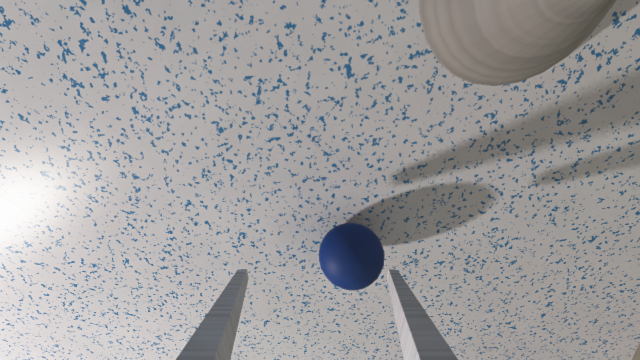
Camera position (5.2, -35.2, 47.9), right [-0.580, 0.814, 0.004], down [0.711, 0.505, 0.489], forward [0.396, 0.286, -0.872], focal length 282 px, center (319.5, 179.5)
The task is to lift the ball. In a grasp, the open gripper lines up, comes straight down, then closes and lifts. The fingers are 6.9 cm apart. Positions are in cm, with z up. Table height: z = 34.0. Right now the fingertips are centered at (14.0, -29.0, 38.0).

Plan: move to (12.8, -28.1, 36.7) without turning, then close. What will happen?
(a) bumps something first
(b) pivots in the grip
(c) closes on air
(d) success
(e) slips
e

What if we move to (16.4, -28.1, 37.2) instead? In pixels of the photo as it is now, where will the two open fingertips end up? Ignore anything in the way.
(245, 293) and (368, 294)

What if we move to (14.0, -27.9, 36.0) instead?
(272, 254) and (394, 254)

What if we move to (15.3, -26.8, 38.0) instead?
(272, 303) and (401, 304)

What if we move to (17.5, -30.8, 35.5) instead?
(201, 263) and (317, 263)
